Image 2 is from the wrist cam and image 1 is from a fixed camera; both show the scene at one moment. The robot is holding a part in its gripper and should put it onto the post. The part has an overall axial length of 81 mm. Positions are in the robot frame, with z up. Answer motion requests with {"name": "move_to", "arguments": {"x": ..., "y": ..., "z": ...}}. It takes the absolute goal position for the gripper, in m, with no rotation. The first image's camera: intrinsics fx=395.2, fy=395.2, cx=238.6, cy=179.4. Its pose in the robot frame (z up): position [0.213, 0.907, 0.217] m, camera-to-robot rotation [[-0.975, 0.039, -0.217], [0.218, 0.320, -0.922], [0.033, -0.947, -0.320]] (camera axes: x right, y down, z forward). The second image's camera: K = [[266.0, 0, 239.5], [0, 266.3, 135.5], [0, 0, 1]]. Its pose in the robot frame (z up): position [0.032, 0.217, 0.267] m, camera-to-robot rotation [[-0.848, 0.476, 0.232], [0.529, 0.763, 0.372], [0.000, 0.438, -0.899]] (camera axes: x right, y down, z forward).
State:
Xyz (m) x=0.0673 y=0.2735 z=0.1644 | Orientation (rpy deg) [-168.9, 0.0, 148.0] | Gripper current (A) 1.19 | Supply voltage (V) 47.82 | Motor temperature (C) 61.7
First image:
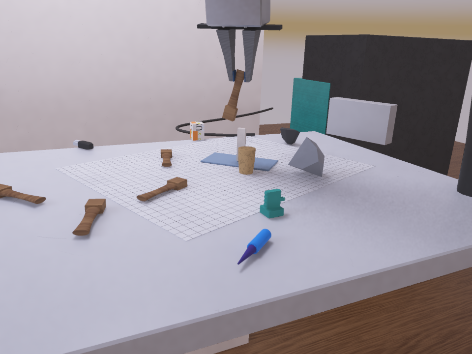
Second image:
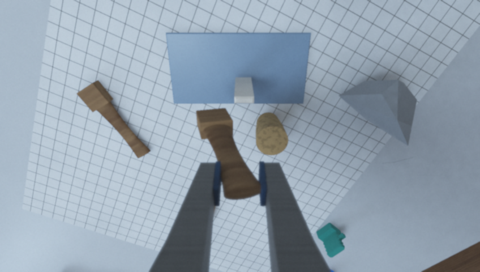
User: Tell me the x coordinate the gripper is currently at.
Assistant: 0.0673
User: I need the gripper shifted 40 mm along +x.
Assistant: {"name": "move_to", "arguments": {"x": 0.1073, "y": 0.2735, "z": 0.1644}}
